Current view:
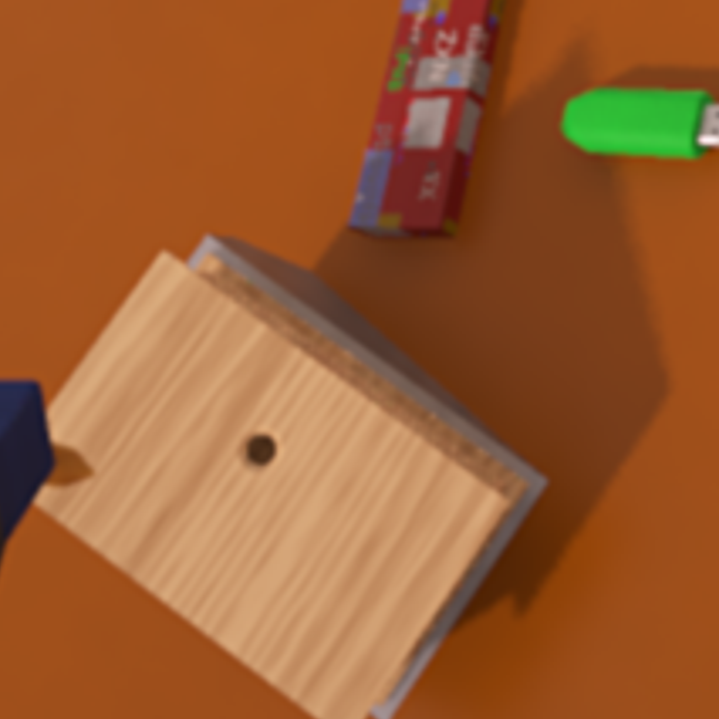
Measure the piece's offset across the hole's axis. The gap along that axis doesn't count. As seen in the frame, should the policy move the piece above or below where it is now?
Below
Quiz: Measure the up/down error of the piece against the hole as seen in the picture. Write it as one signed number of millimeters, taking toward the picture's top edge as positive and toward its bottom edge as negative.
+4.0 mm
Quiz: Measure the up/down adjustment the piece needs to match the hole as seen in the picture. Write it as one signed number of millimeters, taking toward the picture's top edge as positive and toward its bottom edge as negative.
-4.0 mm
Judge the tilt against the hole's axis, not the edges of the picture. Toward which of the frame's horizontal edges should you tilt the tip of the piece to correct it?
Toward the top edge
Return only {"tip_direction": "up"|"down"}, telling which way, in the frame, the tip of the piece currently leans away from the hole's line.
{"tip_direction": "down"}
